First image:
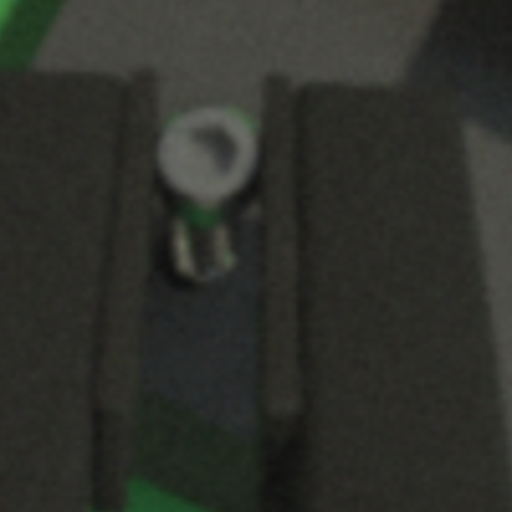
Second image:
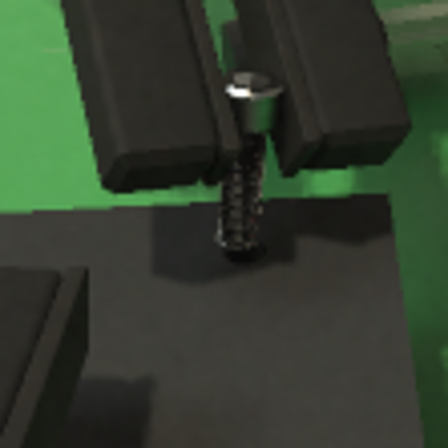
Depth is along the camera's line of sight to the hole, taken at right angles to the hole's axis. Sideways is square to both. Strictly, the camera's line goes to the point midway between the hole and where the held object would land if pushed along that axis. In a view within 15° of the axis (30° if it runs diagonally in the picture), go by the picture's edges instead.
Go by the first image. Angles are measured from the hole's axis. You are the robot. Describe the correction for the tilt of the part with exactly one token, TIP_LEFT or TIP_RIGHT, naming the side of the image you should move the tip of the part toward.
TIP_LEFT

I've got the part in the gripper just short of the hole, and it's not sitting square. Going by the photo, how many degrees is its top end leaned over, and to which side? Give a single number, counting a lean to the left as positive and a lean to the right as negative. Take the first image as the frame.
8.1°

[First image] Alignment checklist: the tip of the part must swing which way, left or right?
left

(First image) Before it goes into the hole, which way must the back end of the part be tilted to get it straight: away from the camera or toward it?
The back end must be tilted 4.9° away from the camera.

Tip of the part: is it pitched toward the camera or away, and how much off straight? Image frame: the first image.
Away, 4.9°

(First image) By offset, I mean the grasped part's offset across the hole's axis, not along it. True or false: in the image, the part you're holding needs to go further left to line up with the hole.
True

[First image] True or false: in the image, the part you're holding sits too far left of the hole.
False

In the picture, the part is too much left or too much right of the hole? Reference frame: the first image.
Too much right
